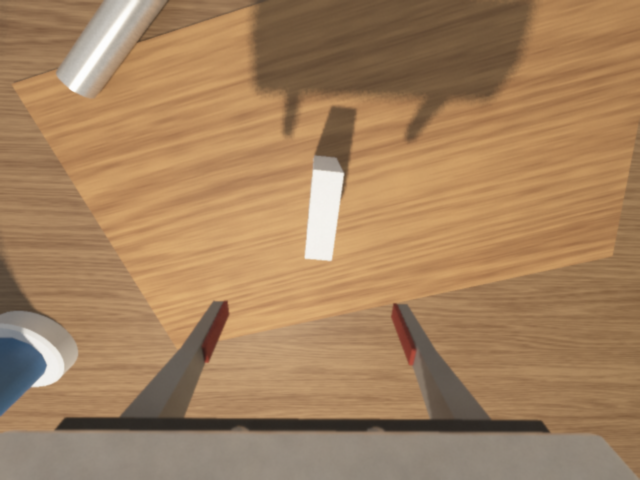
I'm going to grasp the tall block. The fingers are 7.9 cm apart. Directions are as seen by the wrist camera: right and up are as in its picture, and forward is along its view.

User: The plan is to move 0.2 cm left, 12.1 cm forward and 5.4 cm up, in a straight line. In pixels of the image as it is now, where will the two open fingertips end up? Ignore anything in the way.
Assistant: (269, 215) and (355, 218)

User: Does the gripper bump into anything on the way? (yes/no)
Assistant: yes

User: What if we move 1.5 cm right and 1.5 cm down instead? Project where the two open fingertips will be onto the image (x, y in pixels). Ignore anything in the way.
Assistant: (260, 337) and (423, 340)

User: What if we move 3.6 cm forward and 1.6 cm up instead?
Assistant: (247, 266) and (376, 269)

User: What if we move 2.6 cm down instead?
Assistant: (228, 360) and (391, 362)

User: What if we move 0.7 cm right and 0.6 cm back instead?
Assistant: (238, 310) and (409, 313)

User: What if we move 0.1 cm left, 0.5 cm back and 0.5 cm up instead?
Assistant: (223, 299) and (393, 302)

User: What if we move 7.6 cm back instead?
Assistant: (109, 395) and (482, 398)

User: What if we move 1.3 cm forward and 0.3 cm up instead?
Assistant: (237, 294) and (385, 297)
